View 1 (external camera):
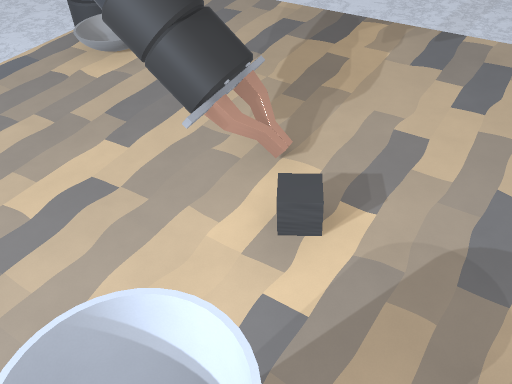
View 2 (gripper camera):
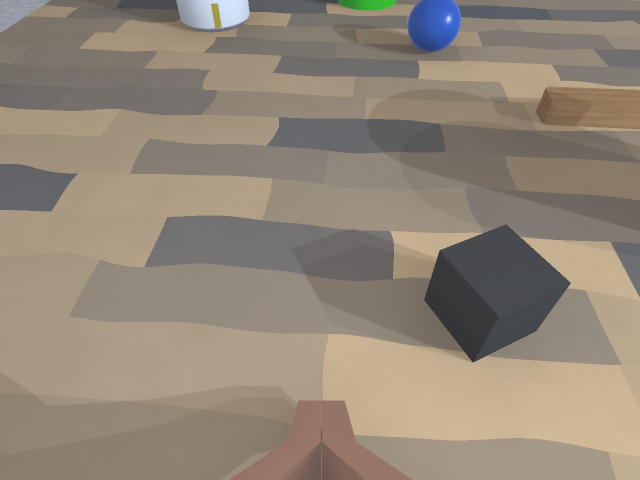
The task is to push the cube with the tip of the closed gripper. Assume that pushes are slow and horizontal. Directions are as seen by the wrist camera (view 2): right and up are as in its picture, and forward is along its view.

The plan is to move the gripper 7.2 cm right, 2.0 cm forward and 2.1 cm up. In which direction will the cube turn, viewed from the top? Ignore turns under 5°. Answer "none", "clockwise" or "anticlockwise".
anticlockwise

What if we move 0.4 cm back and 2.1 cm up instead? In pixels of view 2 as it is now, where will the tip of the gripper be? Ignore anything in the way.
(321, 361)

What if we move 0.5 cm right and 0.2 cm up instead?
(336, 415)

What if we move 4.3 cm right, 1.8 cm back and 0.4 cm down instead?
(469, 463)
